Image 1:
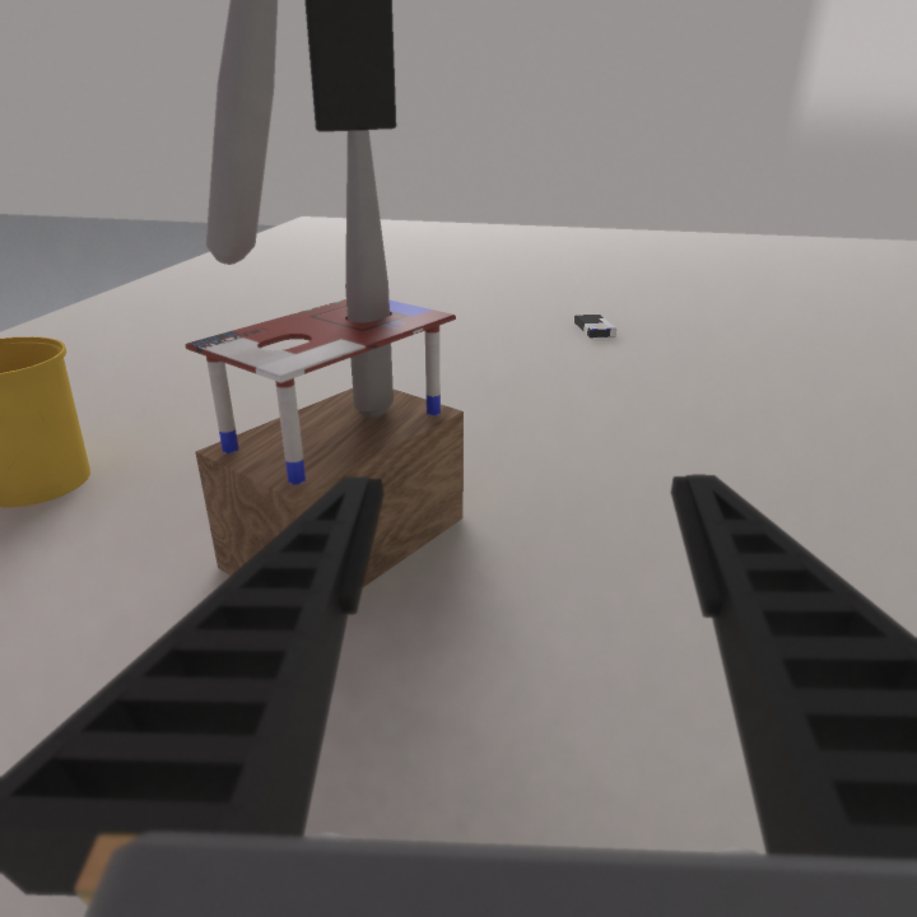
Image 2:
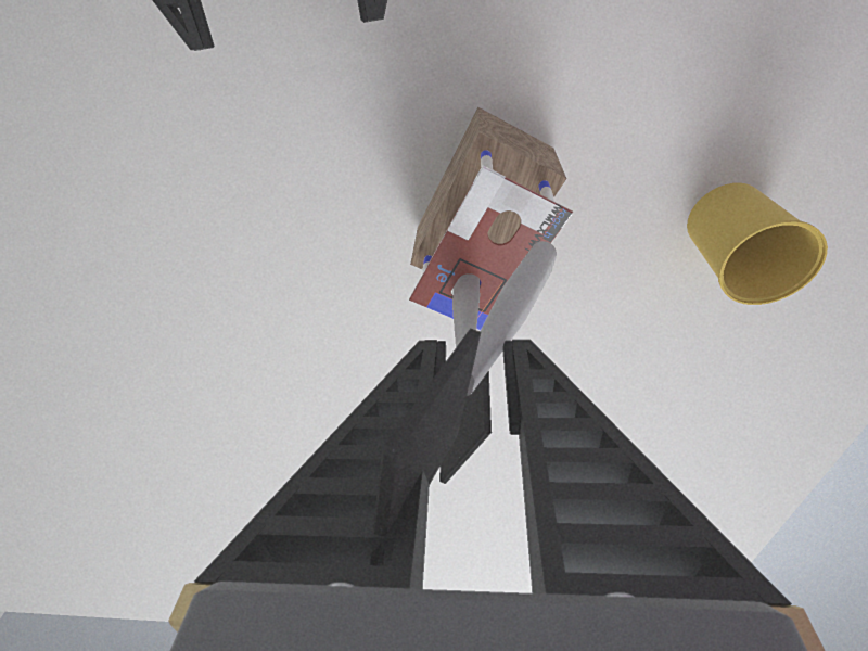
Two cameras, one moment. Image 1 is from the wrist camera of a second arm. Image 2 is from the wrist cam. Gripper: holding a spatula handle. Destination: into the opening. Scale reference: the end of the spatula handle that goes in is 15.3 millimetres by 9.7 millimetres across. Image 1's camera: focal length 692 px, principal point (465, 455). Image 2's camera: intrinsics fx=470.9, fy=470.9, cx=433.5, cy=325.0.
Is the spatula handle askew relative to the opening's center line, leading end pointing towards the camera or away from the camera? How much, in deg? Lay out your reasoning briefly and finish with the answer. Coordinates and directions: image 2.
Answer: Leading end at (543, 257)
50 mm back along its center line: (509, 311)
If it were straight, that would be at (563, 341)
The difference has a component of 31.5 px towards the camera
At about 2.61 px/mm, that's 31.5 / 2.61 = 12.1 mm
Its back end leans asin(12.1 / 50) = 14° that way, so its leading end points away from the camera
So: Away, 14 deg
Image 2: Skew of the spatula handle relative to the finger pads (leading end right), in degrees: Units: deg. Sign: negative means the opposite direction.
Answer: +19
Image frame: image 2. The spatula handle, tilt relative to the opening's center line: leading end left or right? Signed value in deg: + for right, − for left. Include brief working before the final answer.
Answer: Leading end at (543, 257)
50 mm back along its center line: (509, 311)
If it were straight, that would be at (563, 341)
The difference has a component of 47.8 px left
At about 3.43 px/mm, that's 47.8 / 3.43 = 13.9 mm
Its back end leans asin(13.9 / 50) = 16° that way, so its leading end points right
So: +16
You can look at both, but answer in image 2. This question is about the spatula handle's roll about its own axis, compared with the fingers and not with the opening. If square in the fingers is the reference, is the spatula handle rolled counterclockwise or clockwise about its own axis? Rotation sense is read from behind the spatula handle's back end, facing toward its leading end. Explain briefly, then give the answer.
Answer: Across its leading end, its midline runs from (536, 255) to (551, 259)
Square in the fingers, that would run from (535, 256) to (551, 257)
So it's rolled about 12° clockwise
So: Clockwise
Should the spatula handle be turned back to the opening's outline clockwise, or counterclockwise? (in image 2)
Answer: clockwise
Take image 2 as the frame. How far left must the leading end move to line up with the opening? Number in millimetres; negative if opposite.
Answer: +13.1
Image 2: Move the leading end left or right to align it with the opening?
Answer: Left
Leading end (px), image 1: (230, 257)
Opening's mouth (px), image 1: (285, 341)
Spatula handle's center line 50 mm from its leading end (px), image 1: (248, 64)
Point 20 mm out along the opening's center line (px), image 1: (276, 272)
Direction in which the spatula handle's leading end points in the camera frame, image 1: [-0.30, 0.72, 0.63]
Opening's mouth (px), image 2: (504, 228)
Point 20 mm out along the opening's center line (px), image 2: (507, 252)
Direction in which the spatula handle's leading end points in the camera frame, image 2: [0.39, -0.44, 0.81]
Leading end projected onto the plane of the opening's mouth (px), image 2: (536, 229)
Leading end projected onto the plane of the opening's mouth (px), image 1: (242, 338)
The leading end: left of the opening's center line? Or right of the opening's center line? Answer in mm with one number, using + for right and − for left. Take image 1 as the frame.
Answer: -12.0
